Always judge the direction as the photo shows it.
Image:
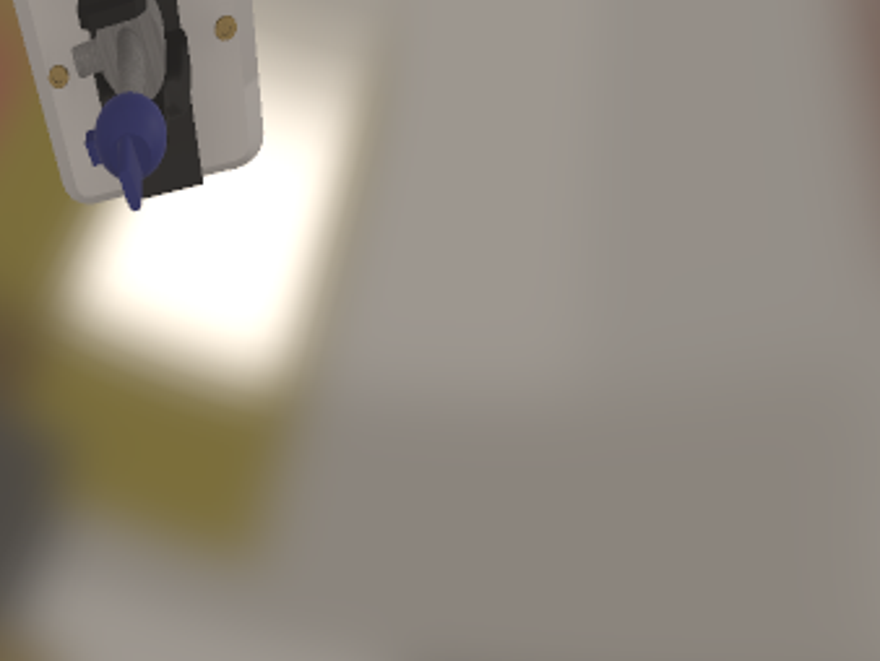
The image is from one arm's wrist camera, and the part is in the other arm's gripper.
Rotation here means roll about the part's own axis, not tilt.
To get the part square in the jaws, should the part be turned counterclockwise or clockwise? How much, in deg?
Clockwise, 6°
